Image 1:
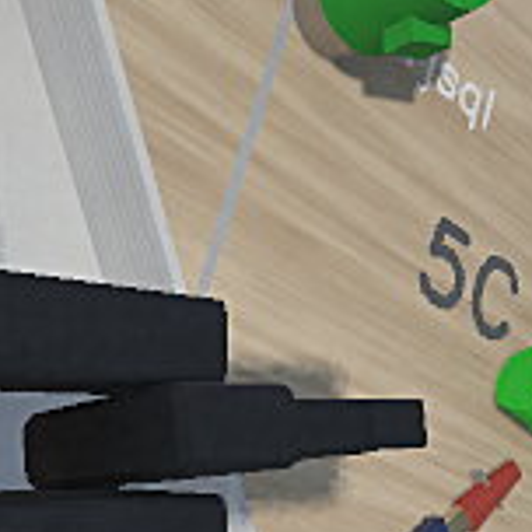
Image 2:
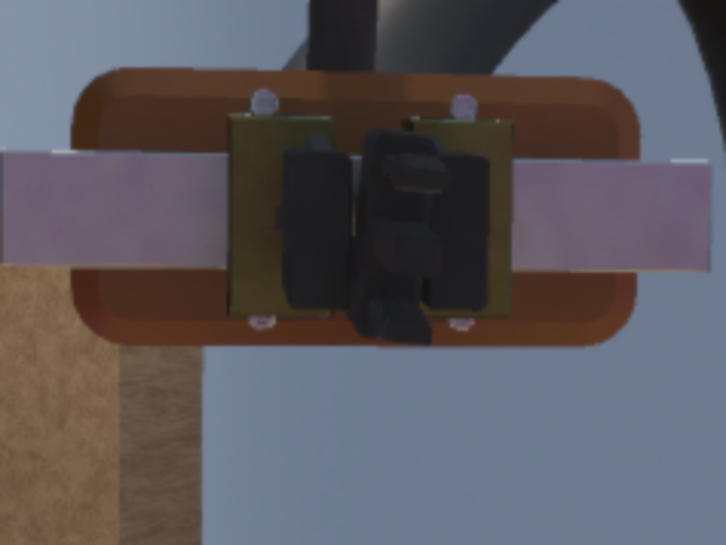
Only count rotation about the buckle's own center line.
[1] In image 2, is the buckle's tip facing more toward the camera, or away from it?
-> toward
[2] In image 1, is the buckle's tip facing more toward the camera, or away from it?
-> away
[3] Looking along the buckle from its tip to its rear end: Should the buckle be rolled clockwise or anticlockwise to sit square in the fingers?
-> anticlockwise
